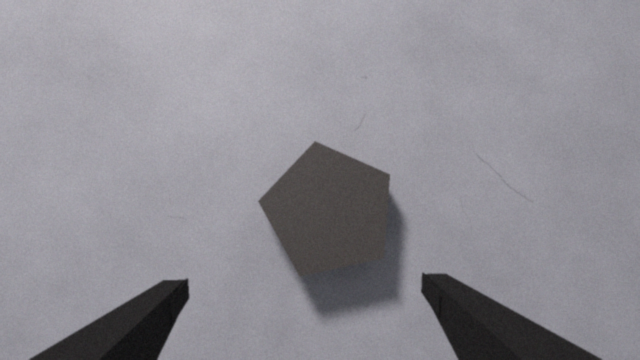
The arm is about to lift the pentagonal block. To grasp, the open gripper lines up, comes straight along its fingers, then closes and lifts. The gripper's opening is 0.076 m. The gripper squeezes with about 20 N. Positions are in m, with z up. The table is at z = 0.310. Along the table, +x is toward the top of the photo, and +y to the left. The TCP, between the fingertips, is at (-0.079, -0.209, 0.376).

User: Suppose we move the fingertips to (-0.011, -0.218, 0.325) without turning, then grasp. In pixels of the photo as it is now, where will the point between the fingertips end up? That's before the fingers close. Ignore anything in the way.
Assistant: (325, 133)

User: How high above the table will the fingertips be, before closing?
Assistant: 0.015 m

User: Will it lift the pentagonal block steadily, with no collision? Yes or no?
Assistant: No

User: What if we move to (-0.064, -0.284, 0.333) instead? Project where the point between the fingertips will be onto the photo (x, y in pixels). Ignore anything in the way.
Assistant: (473, 241)
